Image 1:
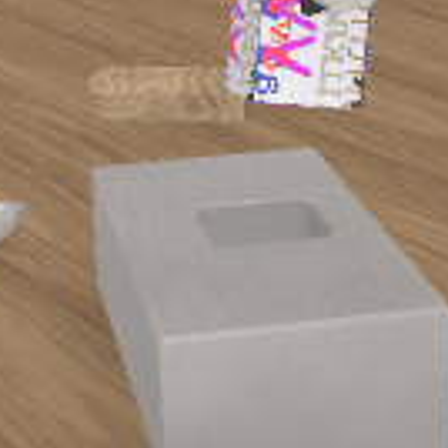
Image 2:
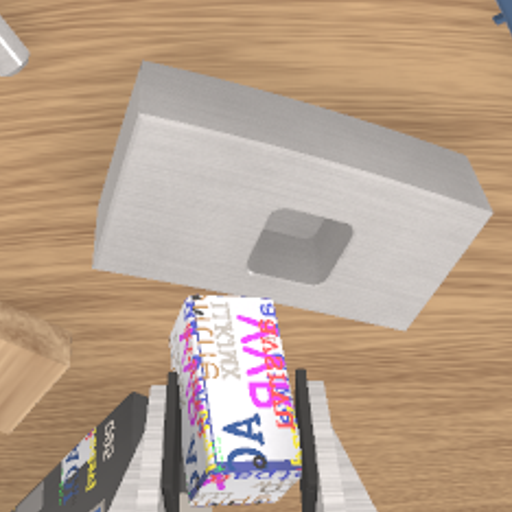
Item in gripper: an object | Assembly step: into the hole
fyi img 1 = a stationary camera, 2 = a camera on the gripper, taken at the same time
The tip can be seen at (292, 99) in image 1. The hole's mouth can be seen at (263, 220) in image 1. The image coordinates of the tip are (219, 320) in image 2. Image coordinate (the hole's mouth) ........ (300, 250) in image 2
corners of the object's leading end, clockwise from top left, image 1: (221, 88), (328, 95), (366, 110), (252, 102)
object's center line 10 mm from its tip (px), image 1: (298, 35)
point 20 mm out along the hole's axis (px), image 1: (259, 108)
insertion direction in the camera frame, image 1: [0.04, 0.96, 0.29]
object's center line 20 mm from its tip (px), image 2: (233, 409)
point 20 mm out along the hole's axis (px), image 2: (311, 311)
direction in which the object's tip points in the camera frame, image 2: [-0.16, -0.92, 0.36]
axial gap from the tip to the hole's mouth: 27.2 mm
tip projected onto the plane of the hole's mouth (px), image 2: (213, 233)
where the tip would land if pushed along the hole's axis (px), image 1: (296, 262)

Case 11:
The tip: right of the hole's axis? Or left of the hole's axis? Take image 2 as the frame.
left

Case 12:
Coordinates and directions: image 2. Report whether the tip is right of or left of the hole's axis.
left

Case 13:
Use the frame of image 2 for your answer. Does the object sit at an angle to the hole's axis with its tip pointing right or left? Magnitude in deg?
left, 3°

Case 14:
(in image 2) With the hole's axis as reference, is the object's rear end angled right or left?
right

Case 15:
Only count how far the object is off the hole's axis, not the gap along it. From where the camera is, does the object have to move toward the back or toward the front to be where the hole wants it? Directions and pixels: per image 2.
back

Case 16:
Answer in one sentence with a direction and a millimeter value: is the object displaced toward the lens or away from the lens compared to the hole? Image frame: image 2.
It is displaced 8.5 mm toward the lens.

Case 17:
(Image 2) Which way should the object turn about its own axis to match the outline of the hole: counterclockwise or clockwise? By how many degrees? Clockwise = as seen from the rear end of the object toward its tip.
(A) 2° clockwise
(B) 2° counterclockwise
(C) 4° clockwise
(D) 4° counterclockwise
C

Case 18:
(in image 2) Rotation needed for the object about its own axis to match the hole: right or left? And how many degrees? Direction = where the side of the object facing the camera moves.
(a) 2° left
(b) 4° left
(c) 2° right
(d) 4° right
d

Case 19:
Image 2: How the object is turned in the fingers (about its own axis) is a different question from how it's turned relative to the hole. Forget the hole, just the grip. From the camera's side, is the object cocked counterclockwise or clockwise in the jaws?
clockwise

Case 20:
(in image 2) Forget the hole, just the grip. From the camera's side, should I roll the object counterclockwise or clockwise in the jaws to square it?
counterclockwise

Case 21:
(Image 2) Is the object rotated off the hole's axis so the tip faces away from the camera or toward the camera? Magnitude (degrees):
toward, 12°

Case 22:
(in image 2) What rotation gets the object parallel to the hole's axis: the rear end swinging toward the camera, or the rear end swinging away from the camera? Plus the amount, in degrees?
toward, 12°
